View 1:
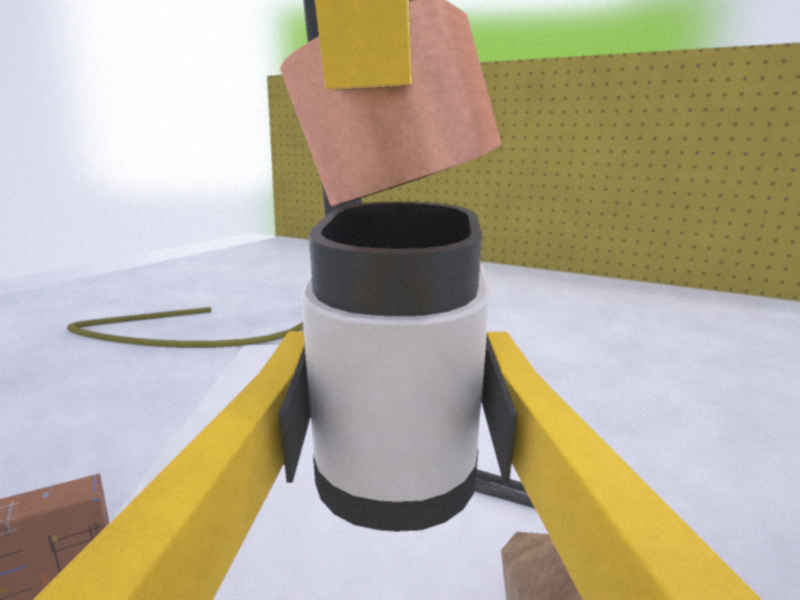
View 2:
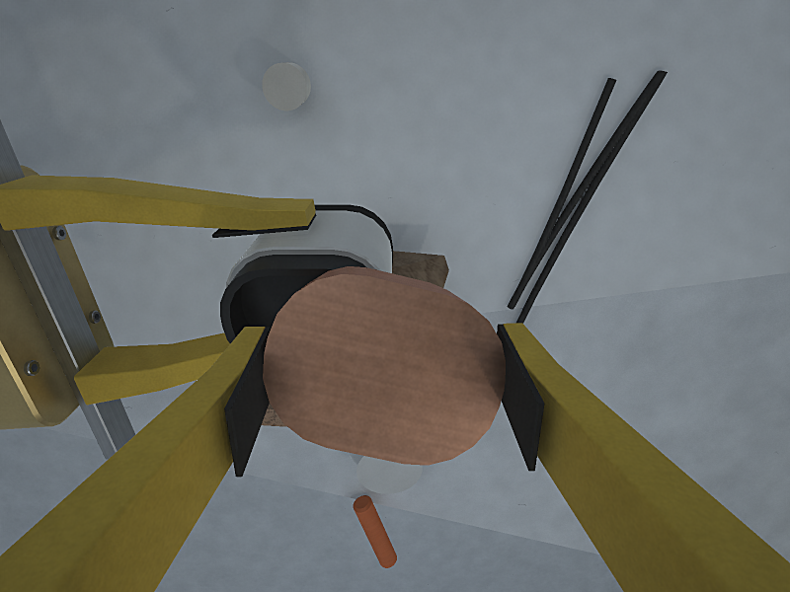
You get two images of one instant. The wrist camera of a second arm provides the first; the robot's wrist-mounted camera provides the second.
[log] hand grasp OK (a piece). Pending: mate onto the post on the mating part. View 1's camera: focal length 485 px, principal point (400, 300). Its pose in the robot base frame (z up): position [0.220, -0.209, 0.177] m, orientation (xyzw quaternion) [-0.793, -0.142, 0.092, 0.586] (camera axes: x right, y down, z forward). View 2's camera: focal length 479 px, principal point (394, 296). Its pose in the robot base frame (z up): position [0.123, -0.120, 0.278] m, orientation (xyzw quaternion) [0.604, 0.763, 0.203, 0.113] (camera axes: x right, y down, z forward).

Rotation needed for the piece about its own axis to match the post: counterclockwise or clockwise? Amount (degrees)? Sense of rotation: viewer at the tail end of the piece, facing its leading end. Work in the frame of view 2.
14.3° counterclockwise
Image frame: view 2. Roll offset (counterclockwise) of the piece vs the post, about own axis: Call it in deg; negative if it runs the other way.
-14.3
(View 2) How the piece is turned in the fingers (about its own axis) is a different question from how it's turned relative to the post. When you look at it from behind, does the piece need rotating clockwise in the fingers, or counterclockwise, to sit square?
counterclockwise
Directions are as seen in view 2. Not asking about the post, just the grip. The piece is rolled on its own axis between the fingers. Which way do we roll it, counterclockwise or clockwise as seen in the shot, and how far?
Counterclockwise, 14.3°
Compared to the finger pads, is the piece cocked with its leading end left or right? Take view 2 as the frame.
left
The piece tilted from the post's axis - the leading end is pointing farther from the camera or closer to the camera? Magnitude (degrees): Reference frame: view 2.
19.5° farther
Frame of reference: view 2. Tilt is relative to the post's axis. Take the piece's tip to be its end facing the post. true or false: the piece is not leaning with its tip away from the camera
false
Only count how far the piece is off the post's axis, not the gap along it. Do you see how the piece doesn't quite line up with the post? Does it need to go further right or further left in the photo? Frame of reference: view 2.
It needs to go further left.
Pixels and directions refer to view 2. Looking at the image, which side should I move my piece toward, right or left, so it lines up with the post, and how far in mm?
Left, 21.9 mm
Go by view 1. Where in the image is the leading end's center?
(419, 173)
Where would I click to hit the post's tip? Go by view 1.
(399, 221)
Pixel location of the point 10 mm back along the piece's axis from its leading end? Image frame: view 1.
(405, 129)
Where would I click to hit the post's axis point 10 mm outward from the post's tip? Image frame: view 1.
(399, 168)
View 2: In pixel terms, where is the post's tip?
(301, 321)
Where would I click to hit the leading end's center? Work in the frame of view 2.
(382, 342)
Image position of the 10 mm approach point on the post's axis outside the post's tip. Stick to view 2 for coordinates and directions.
(294, 341)
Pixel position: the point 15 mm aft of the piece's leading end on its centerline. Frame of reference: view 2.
(384, 356)
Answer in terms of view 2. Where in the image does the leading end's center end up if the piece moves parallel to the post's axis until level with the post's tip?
(383, 330)
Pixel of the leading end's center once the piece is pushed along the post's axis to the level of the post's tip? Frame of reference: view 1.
(419, 201)
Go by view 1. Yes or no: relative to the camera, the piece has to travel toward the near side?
Yes
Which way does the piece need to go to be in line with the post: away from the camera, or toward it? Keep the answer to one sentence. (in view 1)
It needs to go toward the camera.
